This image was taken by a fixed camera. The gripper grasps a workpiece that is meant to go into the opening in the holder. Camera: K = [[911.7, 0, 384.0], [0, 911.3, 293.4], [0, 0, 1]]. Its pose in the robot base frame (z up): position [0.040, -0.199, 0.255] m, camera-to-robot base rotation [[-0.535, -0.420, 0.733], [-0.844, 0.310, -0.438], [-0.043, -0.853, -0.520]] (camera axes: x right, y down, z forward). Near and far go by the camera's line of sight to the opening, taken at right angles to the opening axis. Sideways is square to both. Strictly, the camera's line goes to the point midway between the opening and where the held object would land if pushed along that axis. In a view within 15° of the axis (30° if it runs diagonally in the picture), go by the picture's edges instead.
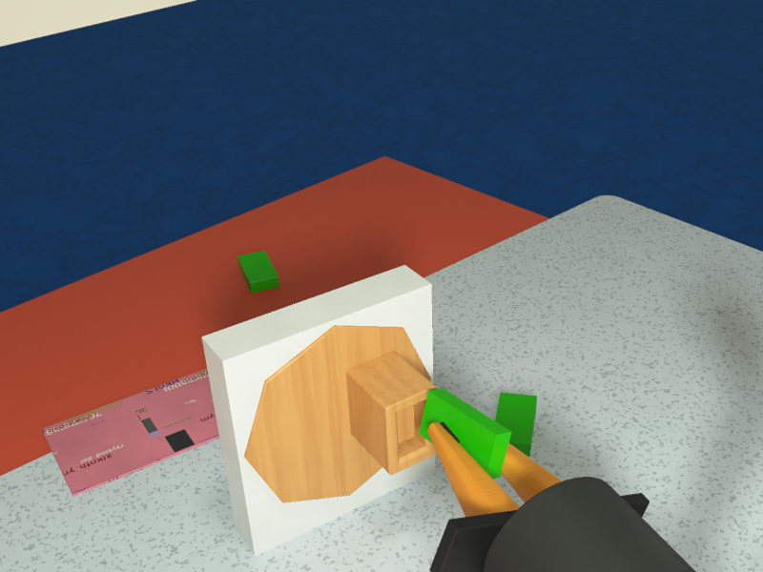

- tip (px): (430, 410)
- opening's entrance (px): (413, 431)
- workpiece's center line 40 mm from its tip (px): (494, 453)
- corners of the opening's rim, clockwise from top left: (398, 414), (426, 402), (427, 448), (401, 460)
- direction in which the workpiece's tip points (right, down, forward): [-0.61, -0.35, 0.71]
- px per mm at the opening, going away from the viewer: 1.5
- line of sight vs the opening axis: 49.8°
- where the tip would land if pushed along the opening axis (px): (424, 405)
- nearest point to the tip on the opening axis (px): (418, 436)

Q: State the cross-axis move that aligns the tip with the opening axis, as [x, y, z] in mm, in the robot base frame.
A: [0.0, 6.4, -11.6]

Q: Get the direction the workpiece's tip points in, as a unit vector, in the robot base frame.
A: [0.99, 0.10, -0.05]

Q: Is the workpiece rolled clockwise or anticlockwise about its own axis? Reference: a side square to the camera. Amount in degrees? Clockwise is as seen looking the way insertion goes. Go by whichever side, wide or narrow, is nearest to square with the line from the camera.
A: anticlockwise, 30.9°

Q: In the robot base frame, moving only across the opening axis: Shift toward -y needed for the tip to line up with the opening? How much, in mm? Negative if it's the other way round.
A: -6.4

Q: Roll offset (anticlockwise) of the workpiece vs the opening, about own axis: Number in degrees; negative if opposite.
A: -19.0

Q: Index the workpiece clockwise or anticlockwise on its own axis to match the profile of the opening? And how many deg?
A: anticlockwise, 19.0°

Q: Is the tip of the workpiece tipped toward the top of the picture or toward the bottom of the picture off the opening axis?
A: down

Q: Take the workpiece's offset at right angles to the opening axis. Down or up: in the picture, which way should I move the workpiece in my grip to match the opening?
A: down

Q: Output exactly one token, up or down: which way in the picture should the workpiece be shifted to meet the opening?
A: down
